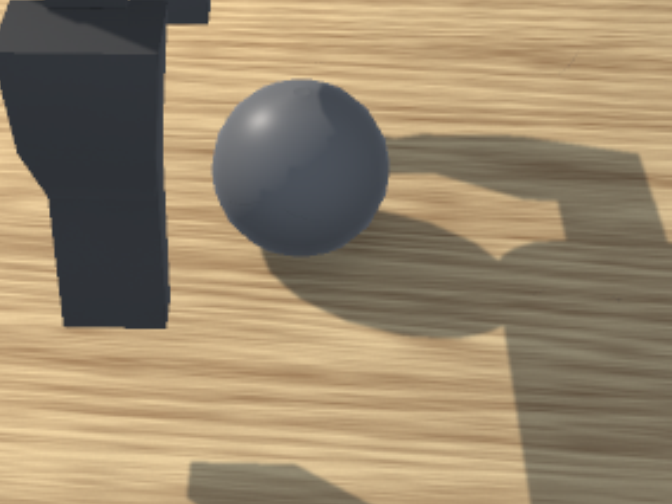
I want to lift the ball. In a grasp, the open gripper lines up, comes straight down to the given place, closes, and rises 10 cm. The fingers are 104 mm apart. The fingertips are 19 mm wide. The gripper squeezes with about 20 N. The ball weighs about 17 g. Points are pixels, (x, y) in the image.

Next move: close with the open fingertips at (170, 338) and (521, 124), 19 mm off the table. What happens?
A finger catches its edge, and pushes it aside.
